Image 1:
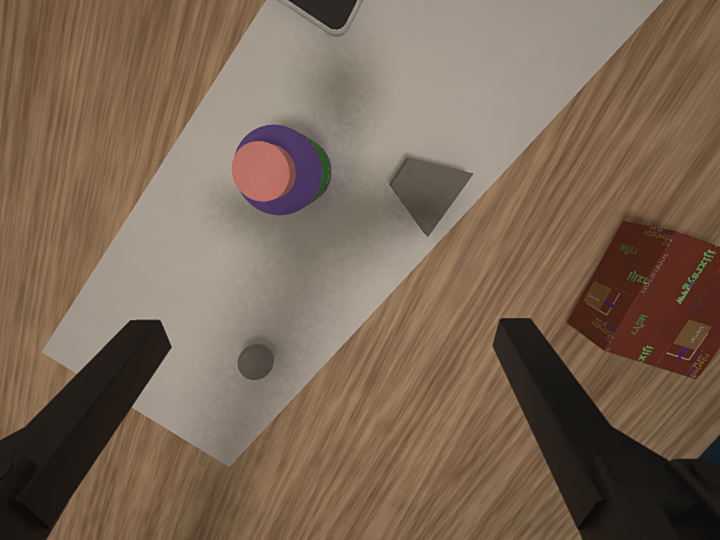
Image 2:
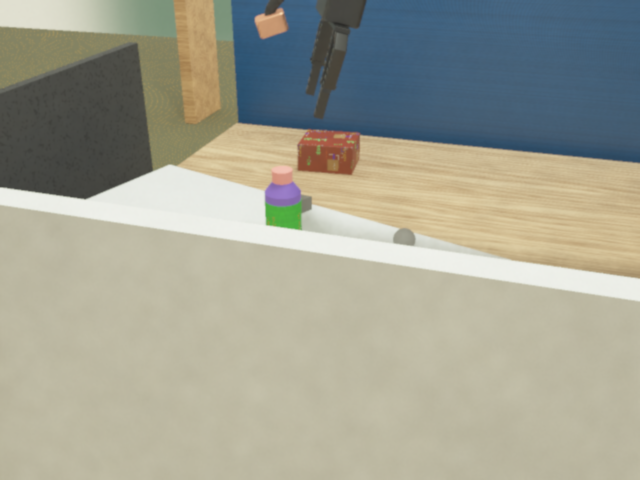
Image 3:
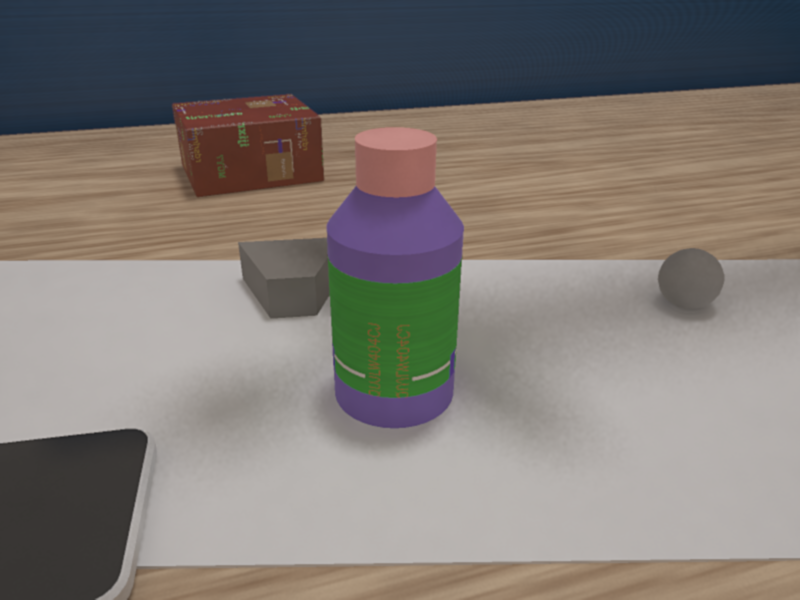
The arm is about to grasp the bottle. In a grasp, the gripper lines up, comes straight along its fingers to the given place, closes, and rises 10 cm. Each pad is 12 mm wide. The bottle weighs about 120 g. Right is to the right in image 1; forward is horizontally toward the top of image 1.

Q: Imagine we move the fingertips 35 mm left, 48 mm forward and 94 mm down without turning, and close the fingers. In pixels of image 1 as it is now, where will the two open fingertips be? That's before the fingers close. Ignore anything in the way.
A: (184, 169) and (372, 168)

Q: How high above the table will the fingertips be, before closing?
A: 88 mm

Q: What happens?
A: It's held firmly, and lifts cleanly.

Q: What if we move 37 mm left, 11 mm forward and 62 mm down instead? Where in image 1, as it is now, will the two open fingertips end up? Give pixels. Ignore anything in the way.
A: (158, 251) and (370, 250)

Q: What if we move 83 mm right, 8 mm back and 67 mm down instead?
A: (407, 287) and (607, 286)

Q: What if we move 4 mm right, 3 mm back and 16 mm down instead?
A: (204, 322) and (488, 320)

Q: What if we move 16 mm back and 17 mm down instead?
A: (199, 352) and (473, 352)

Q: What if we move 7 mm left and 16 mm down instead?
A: (171, 313) and (457, 311)

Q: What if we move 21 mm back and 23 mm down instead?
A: (208, 355) and (466, 354)

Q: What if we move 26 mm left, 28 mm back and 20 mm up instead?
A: (51, 459) and (416, 459)

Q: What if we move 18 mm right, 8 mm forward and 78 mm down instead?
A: (281, 249) and (474, 248)
